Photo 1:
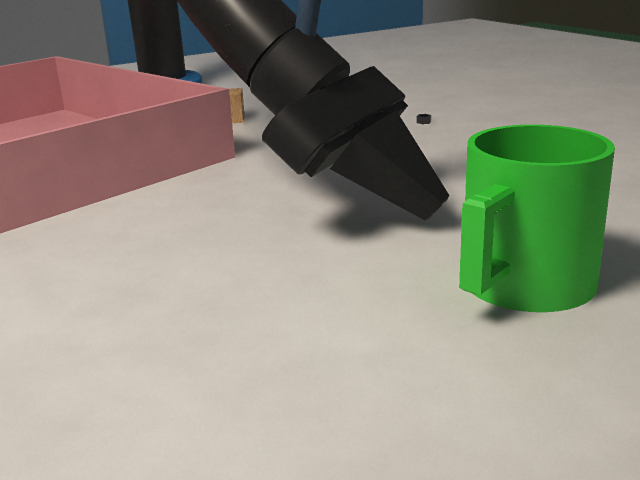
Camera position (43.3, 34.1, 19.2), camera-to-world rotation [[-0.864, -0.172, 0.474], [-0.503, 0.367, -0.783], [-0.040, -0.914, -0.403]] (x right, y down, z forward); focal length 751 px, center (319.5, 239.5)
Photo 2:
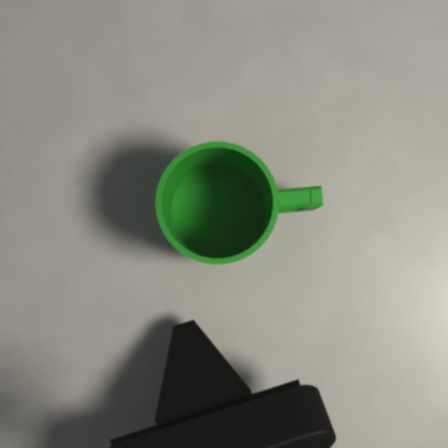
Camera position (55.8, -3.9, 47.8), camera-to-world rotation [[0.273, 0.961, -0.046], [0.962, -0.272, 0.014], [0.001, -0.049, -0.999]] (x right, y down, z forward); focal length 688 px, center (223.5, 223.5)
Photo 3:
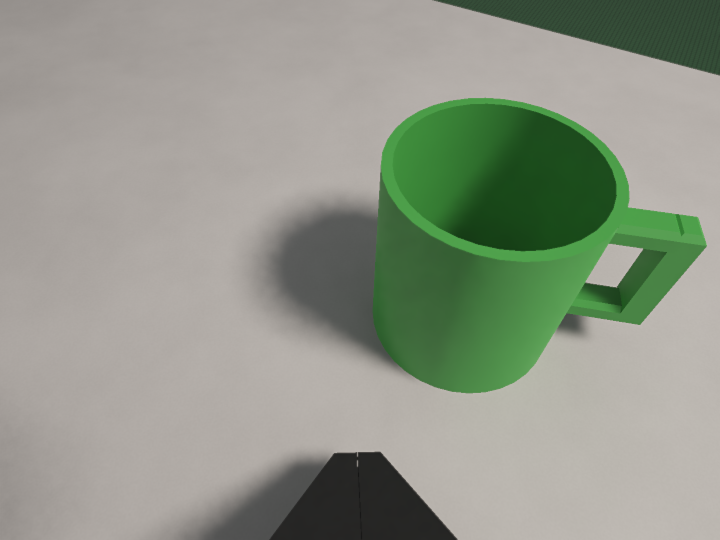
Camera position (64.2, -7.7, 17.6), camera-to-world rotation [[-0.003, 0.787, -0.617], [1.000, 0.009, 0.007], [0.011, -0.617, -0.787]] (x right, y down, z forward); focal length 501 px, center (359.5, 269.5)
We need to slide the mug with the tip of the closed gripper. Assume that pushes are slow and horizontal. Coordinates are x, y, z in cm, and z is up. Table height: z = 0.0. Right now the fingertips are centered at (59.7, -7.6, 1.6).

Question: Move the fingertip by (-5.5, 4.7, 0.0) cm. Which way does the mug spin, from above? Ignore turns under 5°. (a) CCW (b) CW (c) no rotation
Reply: a

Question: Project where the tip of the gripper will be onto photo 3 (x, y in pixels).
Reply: (484, 323)

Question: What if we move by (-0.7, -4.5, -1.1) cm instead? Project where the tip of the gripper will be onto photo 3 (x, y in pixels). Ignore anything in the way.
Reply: (223, 461)
